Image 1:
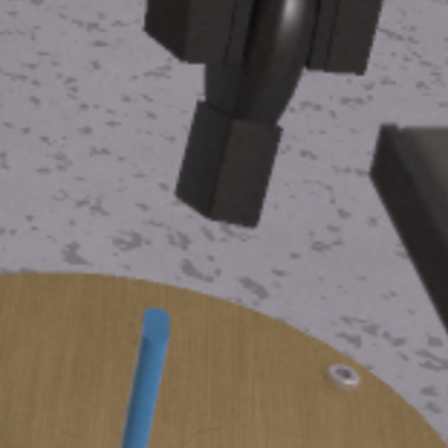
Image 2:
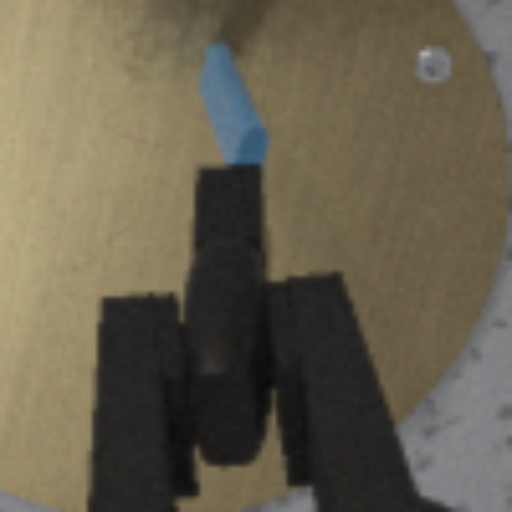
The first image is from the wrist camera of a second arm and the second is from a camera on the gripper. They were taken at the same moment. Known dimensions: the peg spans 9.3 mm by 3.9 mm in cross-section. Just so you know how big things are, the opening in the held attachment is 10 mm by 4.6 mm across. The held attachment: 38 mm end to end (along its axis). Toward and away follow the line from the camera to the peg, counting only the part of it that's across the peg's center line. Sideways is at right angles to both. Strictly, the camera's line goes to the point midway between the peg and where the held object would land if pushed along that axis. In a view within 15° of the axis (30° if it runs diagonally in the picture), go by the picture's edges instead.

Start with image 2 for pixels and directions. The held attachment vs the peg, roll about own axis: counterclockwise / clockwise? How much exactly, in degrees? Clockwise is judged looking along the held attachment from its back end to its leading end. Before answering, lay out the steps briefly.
Across its leading end, its midline runs from (201, 209) to (265, 206)
Matched to the peg, that would run from (201, 201) to (264, 214)
So it's rolled about 18° counterclockwise
So: Counterclockwise, 18 degrees
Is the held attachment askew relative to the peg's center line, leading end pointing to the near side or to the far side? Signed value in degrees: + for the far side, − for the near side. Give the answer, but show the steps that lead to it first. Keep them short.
Leading end at (233, 207)
30 mm back along its center line: (227, 372)
If it were straight, that would be at (268, 305)
The difference has a component of 53.9 px to the far side
At about 8.24 px/mm, that's 53.9 / 8.24 = 6.5 mm
Its back end leans asin(6.5 / 30) = 13° that way, so its leading end points to the near side
So: -13
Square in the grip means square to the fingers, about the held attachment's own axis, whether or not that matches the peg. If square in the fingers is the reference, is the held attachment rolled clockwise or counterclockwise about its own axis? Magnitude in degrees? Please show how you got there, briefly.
Across its leading end, its midline runs from (201, 209) to (265, 206)
Square in the fingers, that would run from (201, 209) to (266, 206)
So it's rolled about 0°
So: 0 degrees
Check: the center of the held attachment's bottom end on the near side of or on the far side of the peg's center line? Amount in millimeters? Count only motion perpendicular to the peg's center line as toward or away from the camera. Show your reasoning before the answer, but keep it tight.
Image 2: leading end at (233, 207), peg at (250, 159)
Image 1: leading end at (214, 212), peg at (156, 324)
Let g be the gap along the axis, d the offset away from image 2's camera, and s the offset to the right in image 2
s ≈ -4.3 mm
In image 2 it looks 4.7 mm out along the axis: 0.35 g + 0.94 d + 0.03 s = 4.7
In image 1 it looks 17.7 mm out along the axis: 0.85 g + 0.43 d - 0.32 s = 17.7
Solving: g = 20.5 mm, d = -2.5 mm
So: Near side, 2.5 mm
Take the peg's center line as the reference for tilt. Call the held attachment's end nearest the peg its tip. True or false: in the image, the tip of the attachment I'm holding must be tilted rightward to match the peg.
False
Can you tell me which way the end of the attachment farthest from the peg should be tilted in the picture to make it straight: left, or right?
Right
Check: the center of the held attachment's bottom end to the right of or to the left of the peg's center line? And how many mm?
Left, 4.3 mm
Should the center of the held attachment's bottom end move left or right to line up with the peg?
Right
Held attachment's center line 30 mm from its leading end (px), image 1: (265, 10)
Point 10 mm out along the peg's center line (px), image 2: (261, 184)
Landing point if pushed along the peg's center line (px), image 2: (214, 154)
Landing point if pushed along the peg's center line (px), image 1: (190, 330)
